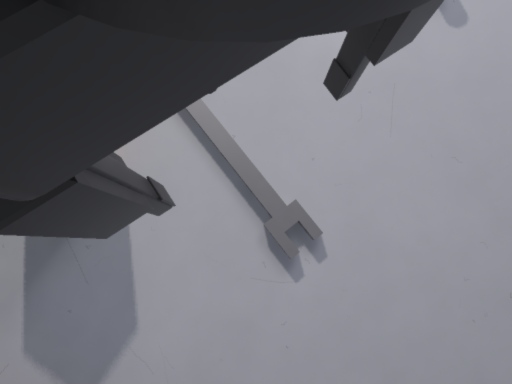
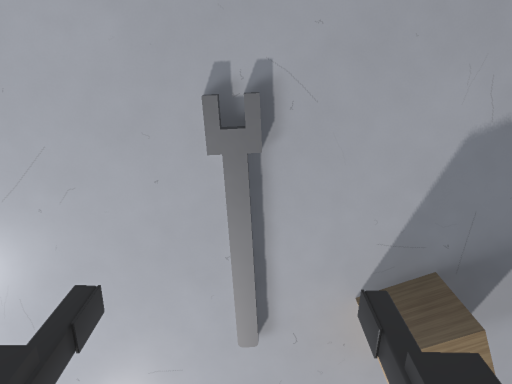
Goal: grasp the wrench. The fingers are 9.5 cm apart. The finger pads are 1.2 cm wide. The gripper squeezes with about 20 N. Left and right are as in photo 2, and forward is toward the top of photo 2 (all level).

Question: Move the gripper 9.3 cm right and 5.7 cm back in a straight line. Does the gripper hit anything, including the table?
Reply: No.
